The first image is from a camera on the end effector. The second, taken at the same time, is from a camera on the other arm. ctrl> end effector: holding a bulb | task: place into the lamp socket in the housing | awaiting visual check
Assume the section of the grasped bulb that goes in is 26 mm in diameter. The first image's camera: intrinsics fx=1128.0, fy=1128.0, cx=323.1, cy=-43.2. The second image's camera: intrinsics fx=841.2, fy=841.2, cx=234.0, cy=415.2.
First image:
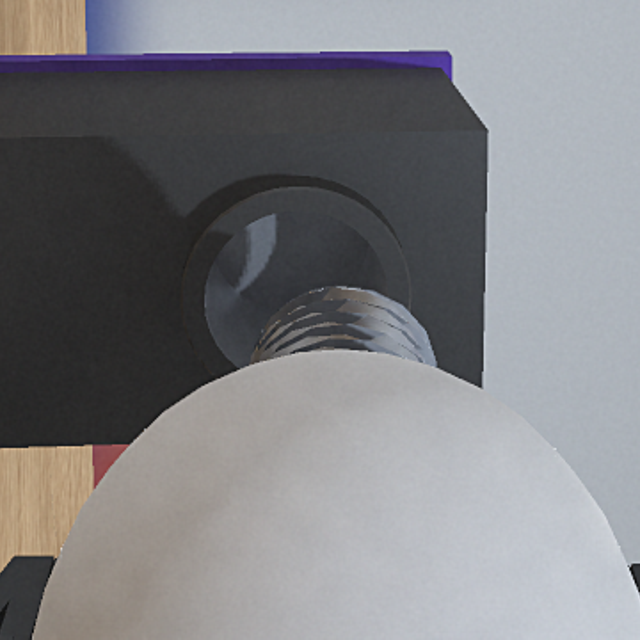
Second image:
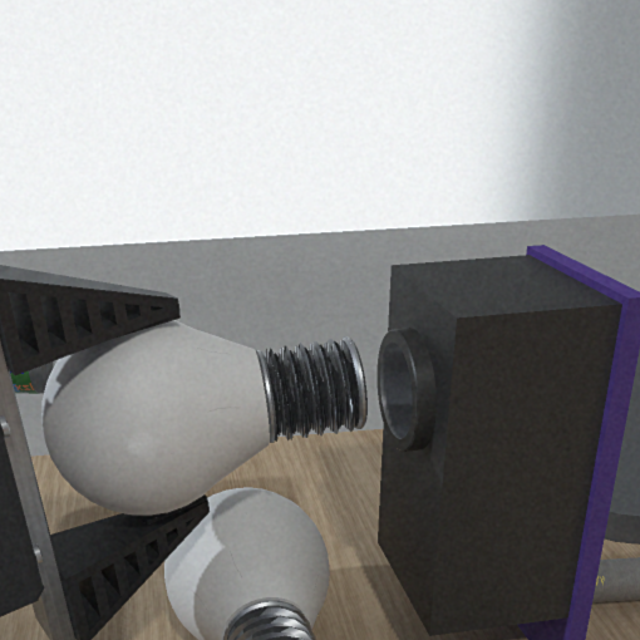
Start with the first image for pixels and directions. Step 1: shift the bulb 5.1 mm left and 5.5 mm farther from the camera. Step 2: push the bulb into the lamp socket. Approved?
Not yet. That move goes the wrong way. Tilt the bulb's rear end 4 deg right and 3 deg farther from the camera, pivoting on its leading end. Shift the bulb 5.1 mm left and 5.5 mm closer to the camera. Then guide it straight in.
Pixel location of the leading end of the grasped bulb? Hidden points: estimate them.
(342, 372)
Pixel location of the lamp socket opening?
(296, 299)
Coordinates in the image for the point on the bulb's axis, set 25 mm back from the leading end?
(341, 470)
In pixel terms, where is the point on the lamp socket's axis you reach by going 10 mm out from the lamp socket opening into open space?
(299, 330)
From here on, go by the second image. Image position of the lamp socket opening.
(395, 390)
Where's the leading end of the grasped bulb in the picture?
(356, 382)
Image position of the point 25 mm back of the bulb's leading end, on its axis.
(264, 396)
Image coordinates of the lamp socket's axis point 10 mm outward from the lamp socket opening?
(360, 394)
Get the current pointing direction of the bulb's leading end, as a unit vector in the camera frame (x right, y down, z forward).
[0.99, -0.15, 0.05]
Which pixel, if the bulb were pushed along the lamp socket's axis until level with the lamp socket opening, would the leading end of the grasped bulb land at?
(402, 378)
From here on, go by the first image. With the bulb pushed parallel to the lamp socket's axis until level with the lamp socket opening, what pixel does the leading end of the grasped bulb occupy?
(335, 329)
